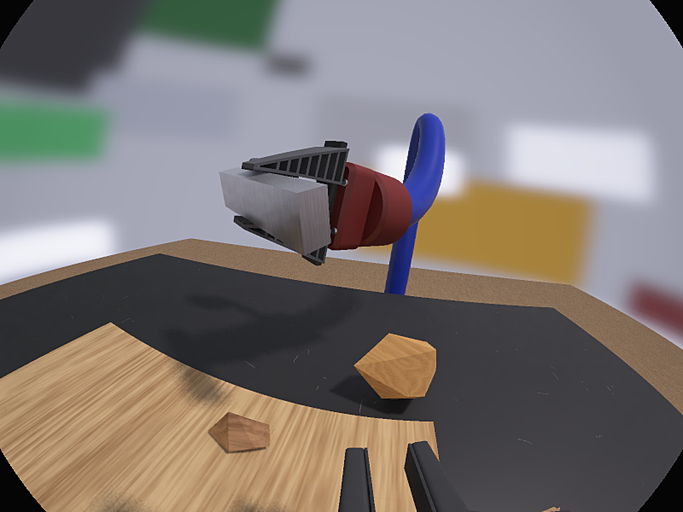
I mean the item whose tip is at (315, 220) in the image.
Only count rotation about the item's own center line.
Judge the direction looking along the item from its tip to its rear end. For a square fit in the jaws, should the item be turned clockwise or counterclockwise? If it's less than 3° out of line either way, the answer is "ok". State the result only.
Clockwise

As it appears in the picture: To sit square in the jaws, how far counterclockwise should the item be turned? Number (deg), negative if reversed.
-20
